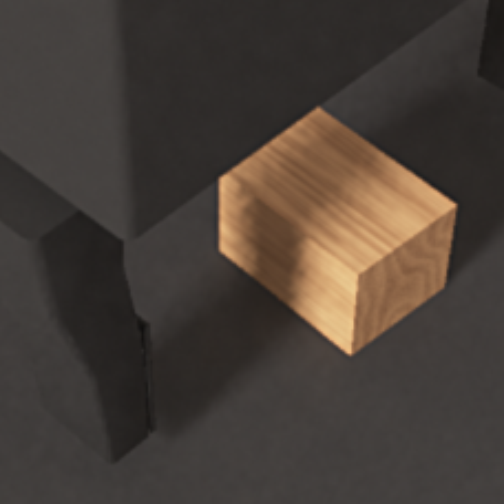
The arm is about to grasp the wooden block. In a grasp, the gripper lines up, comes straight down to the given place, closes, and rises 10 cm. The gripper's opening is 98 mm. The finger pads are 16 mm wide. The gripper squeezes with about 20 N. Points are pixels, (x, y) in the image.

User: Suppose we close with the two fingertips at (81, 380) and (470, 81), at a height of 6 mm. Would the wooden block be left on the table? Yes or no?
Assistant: No
